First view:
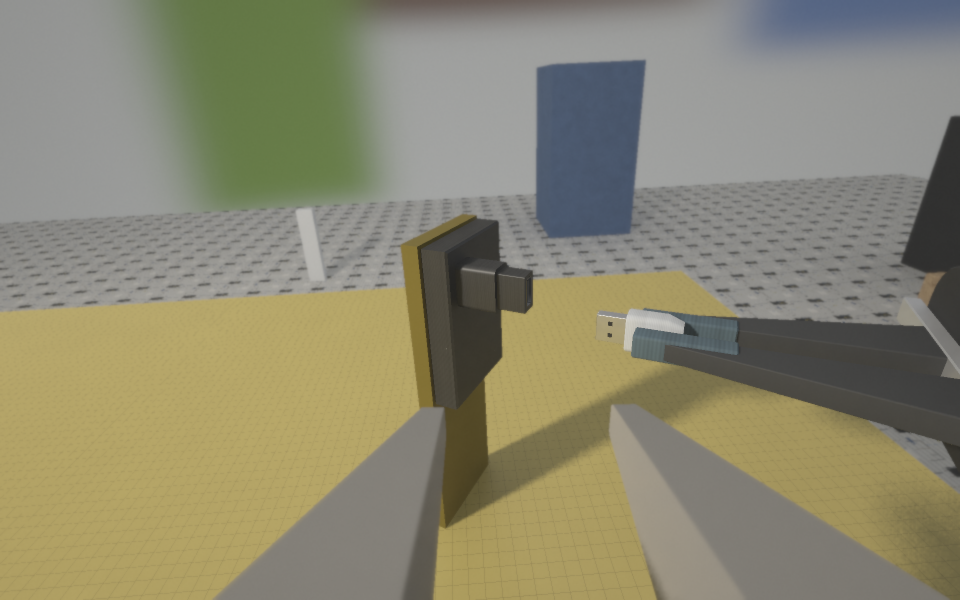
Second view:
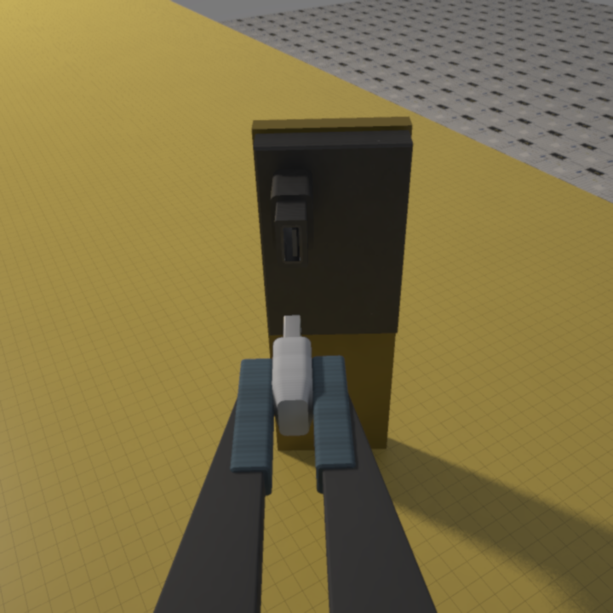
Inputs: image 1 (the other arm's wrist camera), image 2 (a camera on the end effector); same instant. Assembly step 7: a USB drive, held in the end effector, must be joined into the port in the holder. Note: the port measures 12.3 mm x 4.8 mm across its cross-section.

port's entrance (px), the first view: (528, 292)
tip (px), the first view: (597, 325)
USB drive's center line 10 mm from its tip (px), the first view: (621, 328)
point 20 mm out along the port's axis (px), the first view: (573, 299)
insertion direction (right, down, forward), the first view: [-0.89, -0.15, 0.43]
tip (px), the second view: (293, 331)
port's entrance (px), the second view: (291, 244)
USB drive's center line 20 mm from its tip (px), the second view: (293, 380)
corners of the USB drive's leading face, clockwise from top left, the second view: (284, 315), (300, 314), (301, 347), (286, 348)
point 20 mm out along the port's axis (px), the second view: (290, 280)
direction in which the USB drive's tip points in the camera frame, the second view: [-0.02, -0.59, 0.81]
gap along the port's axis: 30.4 mm
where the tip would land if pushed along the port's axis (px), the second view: (294, 272)
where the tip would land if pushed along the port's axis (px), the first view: (529, 312)
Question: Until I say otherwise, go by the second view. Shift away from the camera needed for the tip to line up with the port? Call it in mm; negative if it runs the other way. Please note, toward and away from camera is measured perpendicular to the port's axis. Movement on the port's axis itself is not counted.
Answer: -10.4
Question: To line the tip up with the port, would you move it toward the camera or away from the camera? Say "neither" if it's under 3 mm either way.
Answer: toward
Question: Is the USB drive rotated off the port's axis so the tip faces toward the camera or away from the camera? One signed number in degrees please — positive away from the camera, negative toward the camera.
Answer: 1
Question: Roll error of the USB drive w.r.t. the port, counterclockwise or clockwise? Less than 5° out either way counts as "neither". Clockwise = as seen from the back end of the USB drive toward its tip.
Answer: neither
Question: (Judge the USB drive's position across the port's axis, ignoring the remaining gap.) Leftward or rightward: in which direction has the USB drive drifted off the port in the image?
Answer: Rightward
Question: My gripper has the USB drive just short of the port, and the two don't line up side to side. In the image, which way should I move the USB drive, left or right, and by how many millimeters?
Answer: Left, 1.3 mm
